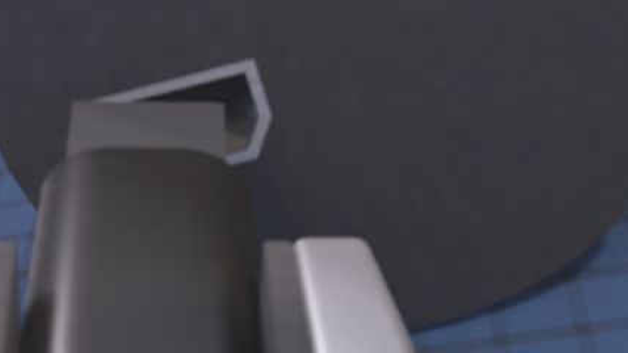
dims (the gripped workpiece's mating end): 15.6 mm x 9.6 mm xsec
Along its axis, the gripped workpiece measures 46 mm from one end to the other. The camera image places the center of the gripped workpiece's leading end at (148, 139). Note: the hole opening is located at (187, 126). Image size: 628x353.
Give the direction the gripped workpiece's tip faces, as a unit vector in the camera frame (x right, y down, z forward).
[0.08, -0.43, 0.90]

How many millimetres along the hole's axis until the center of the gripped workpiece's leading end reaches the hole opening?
7.5 mm

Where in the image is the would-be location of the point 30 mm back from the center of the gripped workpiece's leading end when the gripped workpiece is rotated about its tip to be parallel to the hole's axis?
(151, 327)

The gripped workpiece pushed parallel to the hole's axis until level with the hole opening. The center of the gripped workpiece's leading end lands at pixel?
(147, 102)

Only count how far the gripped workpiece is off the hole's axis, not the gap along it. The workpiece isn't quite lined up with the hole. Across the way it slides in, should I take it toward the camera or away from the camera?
away

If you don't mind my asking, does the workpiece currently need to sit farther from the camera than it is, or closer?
farther

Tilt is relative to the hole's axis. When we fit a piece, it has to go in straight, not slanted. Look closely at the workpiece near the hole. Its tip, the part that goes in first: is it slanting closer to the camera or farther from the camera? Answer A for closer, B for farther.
A

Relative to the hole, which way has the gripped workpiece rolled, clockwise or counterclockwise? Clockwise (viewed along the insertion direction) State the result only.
Clockwise

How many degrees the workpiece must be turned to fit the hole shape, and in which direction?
17° counterclockwise

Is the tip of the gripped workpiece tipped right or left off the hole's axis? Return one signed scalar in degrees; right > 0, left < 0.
2

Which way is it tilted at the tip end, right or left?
right
